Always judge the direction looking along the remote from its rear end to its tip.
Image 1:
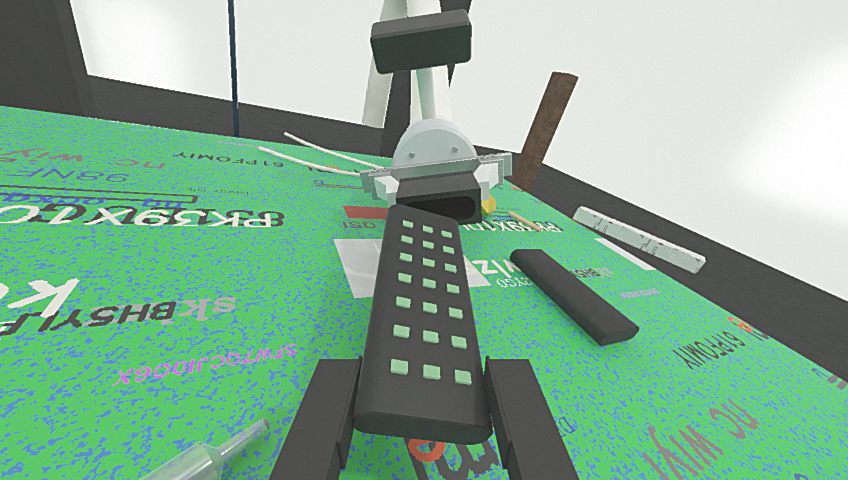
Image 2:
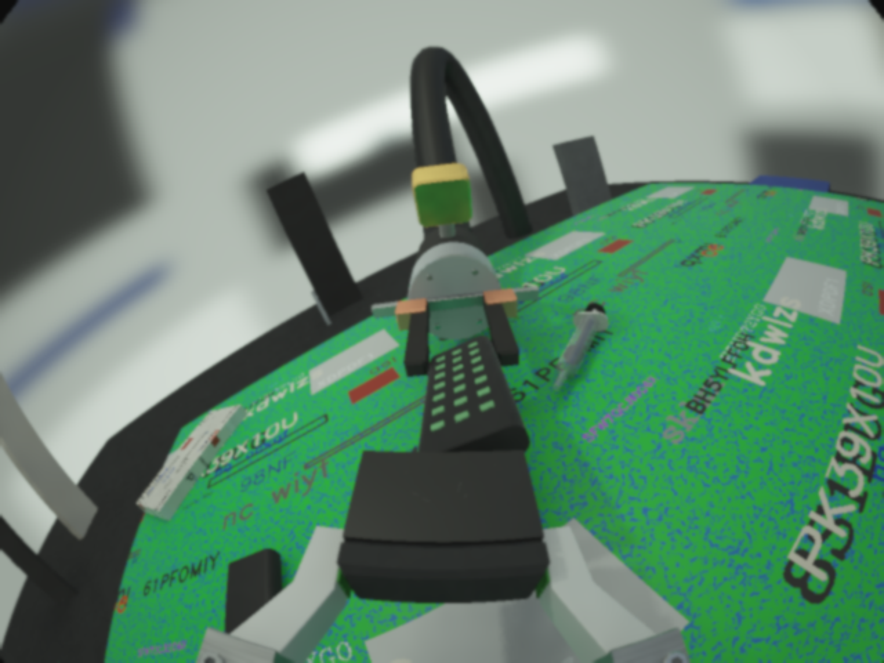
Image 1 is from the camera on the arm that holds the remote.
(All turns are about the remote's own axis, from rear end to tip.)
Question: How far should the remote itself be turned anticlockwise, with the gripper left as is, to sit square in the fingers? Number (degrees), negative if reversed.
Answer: +18
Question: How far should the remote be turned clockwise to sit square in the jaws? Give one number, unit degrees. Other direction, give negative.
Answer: -18
